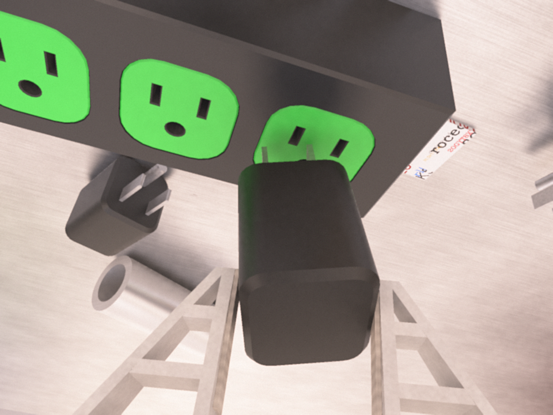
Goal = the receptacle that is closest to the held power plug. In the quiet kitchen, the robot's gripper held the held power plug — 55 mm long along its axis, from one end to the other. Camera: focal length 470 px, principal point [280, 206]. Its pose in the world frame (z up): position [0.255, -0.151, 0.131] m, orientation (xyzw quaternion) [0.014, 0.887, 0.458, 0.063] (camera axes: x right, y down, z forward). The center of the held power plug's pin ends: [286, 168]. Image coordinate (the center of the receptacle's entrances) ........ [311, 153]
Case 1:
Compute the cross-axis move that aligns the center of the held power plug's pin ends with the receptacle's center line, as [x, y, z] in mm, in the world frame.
[-7.1, -3.1, 0.0]
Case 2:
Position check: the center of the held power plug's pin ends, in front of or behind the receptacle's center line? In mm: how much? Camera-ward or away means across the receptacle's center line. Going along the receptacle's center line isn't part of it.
Behind, 3.9 mm
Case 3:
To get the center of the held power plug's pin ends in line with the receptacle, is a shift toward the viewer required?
Yes
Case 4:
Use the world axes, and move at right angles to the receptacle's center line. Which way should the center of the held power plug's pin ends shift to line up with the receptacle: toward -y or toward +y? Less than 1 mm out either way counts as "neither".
-y
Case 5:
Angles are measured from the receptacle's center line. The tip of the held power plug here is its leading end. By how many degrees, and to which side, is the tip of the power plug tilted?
9° to the left
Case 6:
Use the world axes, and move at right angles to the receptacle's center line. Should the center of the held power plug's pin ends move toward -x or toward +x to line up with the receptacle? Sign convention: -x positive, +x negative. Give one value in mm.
7.1
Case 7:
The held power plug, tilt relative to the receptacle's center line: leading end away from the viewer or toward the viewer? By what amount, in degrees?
Away, 15°
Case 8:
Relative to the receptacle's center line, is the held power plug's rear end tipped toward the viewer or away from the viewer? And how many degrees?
Toward, 15°
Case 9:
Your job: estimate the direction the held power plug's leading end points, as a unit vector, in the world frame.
[0.19, 0.24, -0.95]
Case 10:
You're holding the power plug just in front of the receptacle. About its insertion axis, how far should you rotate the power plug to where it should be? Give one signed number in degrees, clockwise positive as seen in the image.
+18°
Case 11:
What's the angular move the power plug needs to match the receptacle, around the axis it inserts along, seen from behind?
18 degrees clockwise
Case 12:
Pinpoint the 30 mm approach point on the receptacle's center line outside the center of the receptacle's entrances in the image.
[304, 242]
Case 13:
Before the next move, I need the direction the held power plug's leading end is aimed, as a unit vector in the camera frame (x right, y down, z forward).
[-0.07, -0.64, 0.76]
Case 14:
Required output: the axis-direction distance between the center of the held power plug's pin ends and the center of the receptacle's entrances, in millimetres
3.3 mm
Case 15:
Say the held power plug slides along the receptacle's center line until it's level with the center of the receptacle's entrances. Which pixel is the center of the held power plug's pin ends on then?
[287, 160]
